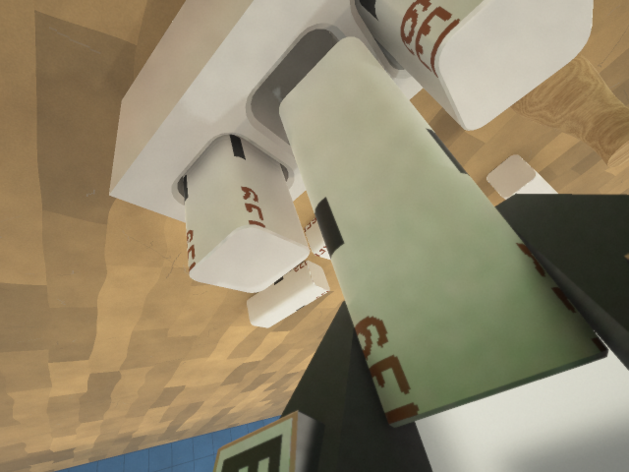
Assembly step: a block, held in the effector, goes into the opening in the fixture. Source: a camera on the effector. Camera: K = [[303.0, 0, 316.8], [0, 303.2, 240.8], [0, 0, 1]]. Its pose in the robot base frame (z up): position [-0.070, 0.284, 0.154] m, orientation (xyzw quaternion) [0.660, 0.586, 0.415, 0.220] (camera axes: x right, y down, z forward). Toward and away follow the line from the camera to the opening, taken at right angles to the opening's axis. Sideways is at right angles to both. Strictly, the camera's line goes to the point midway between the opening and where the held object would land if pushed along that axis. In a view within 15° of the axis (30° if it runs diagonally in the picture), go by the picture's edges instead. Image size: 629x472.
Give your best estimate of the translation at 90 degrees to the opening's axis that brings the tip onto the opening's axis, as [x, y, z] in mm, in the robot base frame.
[3.7, -5.0, 0.0]

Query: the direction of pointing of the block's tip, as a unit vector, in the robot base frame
[-0.02, 0.02, -1.00]

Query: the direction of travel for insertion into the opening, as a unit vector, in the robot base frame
[0.00, 0.00, -1.00]

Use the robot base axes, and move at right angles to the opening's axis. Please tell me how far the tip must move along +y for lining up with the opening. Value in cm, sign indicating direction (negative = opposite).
-0.5

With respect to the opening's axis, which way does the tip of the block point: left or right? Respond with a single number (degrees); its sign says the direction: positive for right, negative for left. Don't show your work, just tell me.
1.7

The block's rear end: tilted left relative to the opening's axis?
yes

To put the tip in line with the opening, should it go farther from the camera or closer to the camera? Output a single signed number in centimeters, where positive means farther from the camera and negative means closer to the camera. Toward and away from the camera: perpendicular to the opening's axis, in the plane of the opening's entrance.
0.1

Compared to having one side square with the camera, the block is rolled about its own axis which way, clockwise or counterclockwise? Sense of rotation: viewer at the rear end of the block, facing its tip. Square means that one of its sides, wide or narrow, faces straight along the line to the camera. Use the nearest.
counterclockwise

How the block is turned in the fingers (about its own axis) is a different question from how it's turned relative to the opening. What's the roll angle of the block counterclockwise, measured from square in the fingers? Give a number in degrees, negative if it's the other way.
0.0

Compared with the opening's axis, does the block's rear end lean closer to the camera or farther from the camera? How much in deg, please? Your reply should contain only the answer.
0.3° farther

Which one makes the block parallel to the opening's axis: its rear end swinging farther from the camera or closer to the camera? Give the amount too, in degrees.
0.3° closer
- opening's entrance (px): [316, 105]
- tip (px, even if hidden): [339, 105]
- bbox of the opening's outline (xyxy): [242, 18, 382, 164]
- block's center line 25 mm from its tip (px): [368, 157]
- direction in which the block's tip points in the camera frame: [-0.27, -0.79, 0.55]
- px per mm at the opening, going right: 3.1
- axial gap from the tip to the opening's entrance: 0.8 cm
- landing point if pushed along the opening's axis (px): [331, 92]
